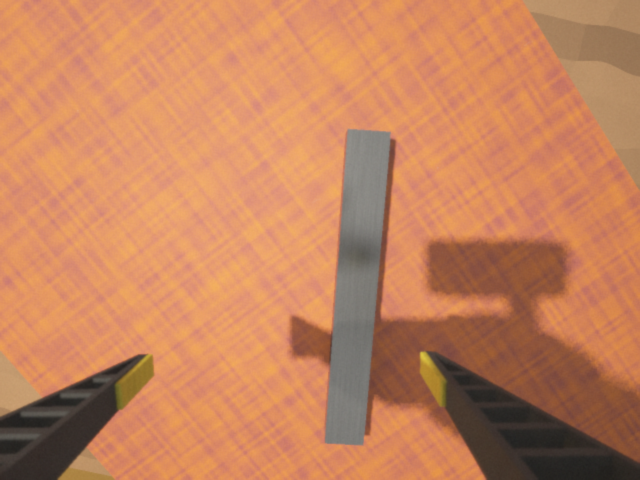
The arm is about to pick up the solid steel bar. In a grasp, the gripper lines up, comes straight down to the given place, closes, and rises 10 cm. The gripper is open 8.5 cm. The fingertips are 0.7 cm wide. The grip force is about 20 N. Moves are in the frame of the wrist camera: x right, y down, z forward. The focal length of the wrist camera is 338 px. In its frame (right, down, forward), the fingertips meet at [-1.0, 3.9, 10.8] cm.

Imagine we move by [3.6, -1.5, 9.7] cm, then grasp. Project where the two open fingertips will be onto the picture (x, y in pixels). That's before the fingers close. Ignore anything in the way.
[292, 280] and [432, 279]

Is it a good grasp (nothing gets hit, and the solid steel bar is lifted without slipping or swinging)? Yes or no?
Yes

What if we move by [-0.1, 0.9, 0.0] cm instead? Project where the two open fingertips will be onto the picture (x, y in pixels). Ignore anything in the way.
[150, 393] and [416, 390]

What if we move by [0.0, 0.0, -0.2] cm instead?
[151, 366] and [421, 363]
